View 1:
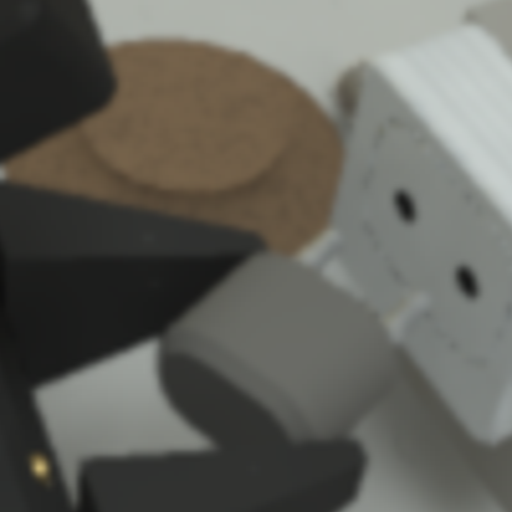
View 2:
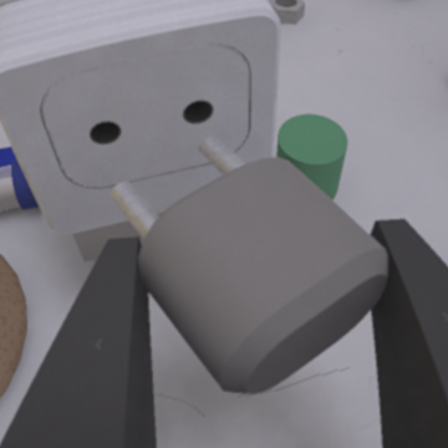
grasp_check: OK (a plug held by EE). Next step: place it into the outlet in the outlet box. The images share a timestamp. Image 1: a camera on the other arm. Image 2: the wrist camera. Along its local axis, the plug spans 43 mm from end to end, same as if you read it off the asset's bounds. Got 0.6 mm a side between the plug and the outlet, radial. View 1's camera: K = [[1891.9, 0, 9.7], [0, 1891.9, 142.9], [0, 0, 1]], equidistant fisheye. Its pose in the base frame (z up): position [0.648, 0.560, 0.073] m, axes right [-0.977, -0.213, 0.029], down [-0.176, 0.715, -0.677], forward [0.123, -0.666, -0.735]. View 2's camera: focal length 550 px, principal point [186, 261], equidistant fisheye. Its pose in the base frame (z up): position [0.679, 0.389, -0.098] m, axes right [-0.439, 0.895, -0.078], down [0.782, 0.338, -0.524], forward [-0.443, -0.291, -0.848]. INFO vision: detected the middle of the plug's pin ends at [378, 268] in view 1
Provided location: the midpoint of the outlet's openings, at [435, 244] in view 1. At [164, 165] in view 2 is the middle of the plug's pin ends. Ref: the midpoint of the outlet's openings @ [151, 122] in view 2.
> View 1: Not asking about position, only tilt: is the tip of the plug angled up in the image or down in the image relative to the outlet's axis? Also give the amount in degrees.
up, 16°
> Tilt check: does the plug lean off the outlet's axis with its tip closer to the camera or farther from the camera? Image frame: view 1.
farther
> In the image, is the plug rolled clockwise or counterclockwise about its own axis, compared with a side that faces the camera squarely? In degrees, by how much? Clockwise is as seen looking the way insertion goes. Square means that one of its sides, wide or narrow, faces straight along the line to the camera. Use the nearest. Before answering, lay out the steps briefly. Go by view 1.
Across its tip, its midline runs from [324, 231] to [433, 304]
Square to the camera, that would run from [331, 219] to [425, 316]
So it's rolled about 19° counterclockwise
Answer: counterclockwise, 19°
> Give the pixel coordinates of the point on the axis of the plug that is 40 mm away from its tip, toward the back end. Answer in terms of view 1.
[236, 403]
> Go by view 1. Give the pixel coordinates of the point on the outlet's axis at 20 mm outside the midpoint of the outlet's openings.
[341, 284]
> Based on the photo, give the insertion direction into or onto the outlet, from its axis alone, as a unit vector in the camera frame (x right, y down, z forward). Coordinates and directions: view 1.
[0.89, -0.31, 0.32]
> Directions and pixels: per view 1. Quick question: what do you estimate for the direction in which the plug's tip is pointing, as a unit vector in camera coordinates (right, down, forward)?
[0.67, -0.50, 0.55]
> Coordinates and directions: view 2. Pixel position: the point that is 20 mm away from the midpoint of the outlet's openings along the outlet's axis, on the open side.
[172, 197]
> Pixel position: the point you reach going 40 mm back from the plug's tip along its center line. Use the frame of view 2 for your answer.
[306, 320]
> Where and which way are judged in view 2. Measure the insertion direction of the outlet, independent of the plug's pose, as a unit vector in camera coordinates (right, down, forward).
[-0.22, -0.82, 0.53]
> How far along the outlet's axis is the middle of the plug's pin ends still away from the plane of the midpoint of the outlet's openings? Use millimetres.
12.4 mm
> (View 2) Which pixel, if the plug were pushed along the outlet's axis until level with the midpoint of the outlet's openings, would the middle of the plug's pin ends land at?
[152, 121]
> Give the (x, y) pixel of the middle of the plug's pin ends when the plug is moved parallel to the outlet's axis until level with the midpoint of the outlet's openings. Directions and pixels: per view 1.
[436, 243]
